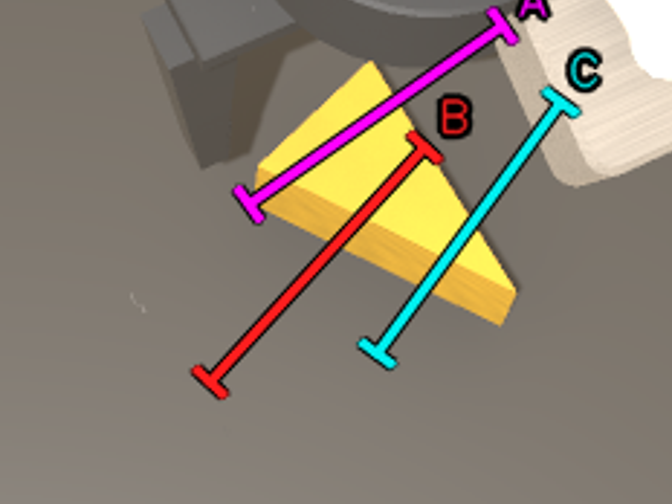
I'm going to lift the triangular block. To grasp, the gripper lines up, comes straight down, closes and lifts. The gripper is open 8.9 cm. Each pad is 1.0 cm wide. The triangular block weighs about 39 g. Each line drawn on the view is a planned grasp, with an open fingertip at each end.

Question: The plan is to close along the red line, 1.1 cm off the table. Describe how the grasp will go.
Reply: It's held firmly, and lifts cleanly.
